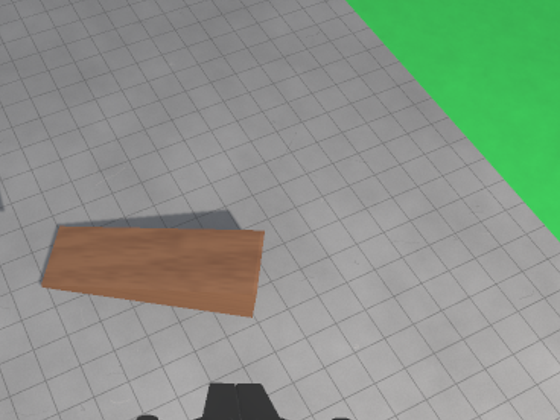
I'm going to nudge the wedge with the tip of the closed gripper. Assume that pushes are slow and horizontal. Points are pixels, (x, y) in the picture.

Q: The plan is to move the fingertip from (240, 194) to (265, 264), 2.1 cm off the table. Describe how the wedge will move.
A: It slides, and turns clockwise by about 25° (seen from above).
